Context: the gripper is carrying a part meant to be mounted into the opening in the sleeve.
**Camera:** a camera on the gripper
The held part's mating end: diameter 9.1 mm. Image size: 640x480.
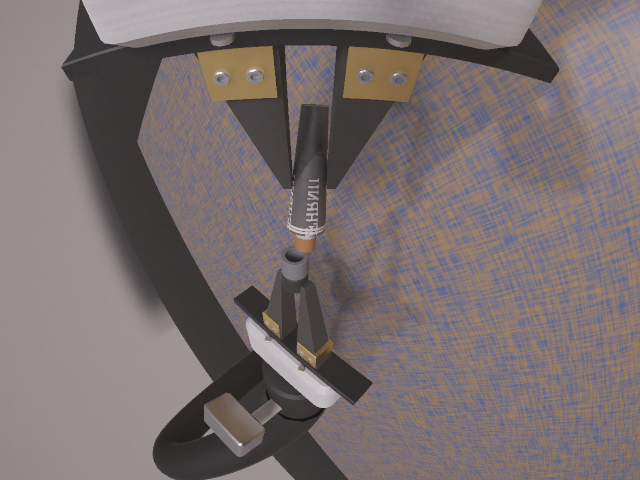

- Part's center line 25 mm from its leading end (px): [308, 195]
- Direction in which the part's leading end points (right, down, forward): [-0.08, 0.87, 0.50]

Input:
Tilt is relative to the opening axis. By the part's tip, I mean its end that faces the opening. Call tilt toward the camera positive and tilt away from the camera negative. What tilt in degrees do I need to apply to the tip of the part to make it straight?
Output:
-13°

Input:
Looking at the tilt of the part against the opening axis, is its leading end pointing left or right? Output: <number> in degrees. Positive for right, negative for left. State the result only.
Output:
-2
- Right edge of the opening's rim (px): [304, 255]

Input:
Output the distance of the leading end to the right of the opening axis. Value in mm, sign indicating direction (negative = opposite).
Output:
5

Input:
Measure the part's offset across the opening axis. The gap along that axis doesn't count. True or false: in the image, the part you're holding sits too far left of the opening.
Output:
False
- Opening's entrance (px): [294, 254]
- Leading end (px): [305, 247]
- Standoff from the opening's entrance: 14 mm
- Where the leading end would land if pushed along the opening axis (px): [304, 268]

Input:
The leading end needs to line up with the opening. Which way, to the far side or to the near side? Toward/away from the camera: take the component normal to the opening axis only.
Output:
Far side

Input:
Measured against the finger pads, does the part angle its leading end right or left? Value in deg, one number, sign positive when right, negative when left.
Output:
-4
